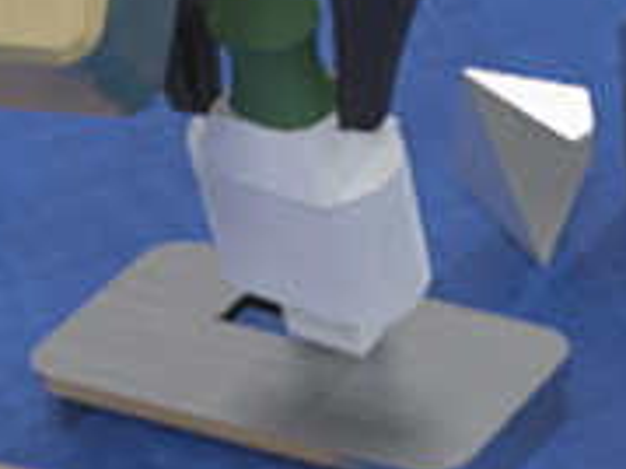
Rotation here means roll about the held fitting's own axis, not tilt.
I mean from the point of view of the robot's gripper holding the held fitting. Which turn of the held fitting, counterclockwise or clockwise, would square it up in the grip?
counterclockwise
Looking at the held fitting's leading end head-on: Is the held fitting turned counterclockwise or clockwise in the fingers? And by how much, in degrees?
15.0° counterclockwise
